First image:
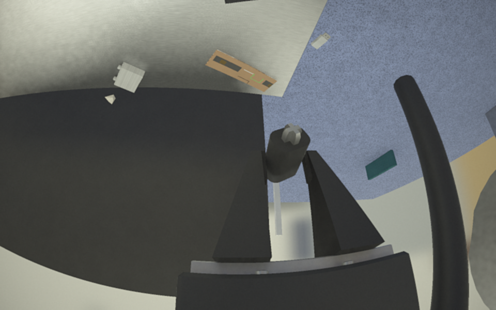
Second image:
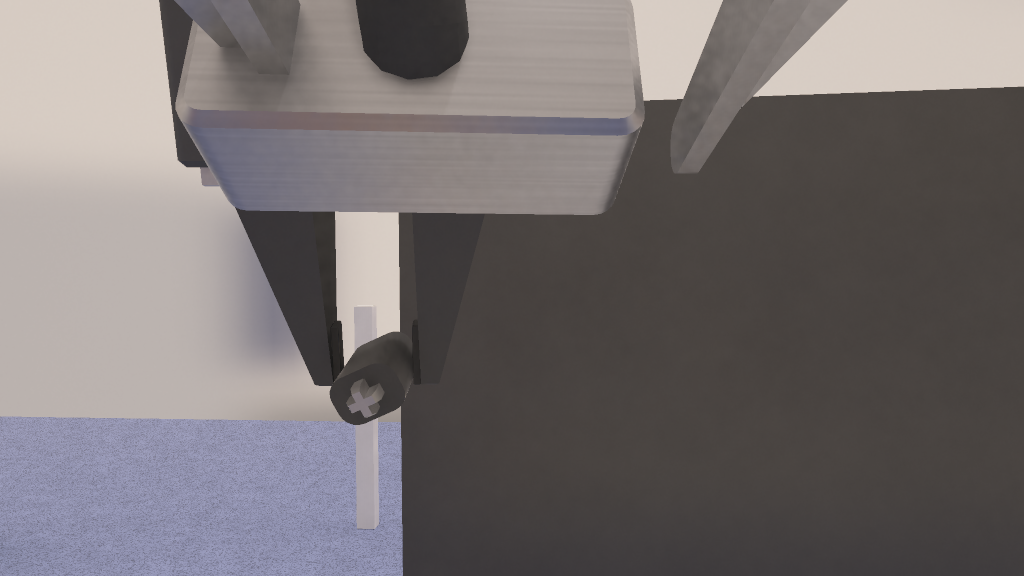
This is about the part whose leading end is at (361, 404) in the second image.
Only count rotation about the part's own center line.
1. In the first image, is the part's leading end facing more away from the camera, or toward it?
toward
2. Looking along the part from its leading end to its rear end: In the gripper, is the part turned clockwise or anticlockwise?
anticlockwise
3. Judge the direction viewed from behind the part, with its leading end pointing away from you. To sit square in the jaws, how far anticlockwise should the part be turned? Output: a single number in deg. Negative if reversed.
26
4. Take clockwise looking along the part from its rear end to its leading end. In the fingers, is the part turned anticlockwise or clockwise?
clockwise
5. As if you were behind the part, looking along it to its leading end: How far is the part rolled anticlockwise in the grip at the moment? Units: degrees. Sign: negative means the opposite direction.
-26
